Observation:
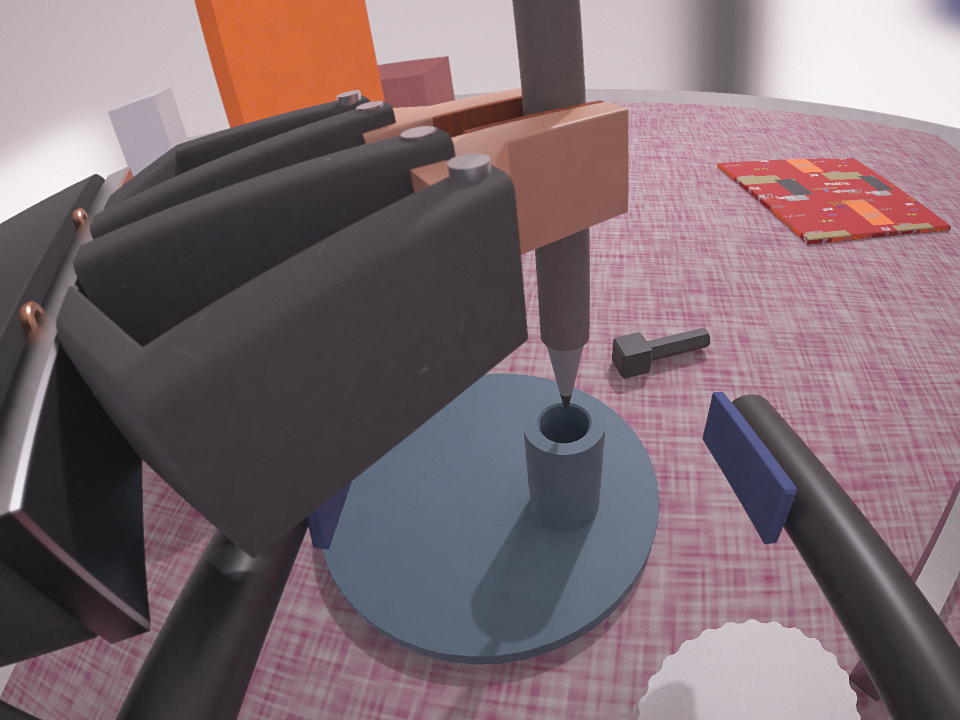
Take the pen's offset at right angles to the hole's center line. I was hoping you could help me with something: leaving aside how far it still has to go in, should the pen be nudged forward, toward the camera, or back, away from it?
back
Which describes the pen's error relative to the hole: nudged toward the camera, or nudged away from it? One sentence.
It's nudged toward the camera.
